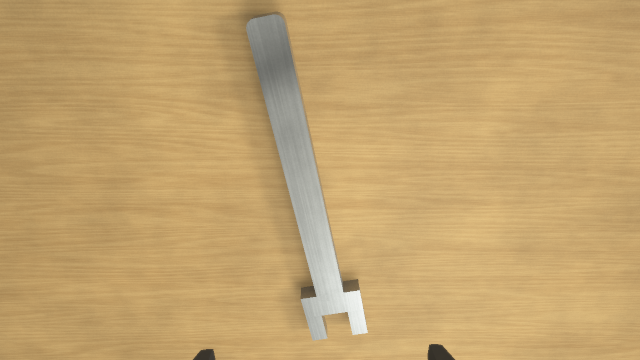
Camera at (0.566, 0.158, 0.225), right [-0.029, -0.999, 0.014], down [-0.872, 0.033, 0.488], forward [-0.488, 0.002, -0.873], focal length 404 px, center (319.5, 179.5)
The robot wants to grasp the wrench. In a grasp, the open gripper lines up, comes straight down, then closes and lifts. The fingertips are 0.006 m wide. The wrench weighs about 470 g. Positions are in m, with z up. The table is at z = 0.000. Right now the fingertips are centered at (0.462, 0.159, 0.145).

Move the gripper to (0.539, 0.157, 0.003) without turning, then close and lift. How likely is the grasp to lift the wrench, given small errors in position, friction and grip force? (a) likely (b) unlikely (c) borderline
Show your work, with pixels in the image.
Open fingertips: (253, 15) and (378, 13)
Their height above the table: 0.003 m
Way in: a finger hits the wrench at (251, 19).
Answer: b

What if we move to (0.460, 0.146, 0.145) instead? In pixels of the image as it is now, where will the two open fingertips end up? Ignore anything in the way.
(257, 357) and (469, 352)

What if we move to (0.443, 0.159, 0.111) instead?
(240, 313) and (402, 309)
